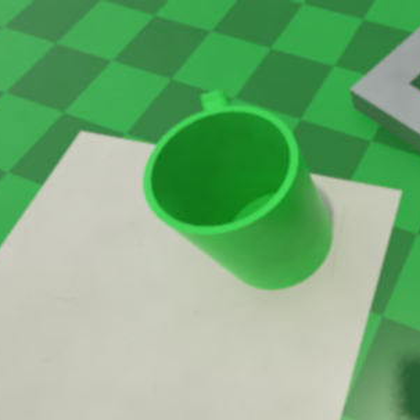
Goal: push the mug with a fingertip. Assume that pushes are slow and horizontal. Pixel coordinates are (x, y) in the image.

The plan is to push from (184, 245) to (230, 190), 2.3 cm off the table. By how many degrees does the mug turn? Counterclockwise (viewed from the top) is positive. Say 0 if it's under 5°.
-15
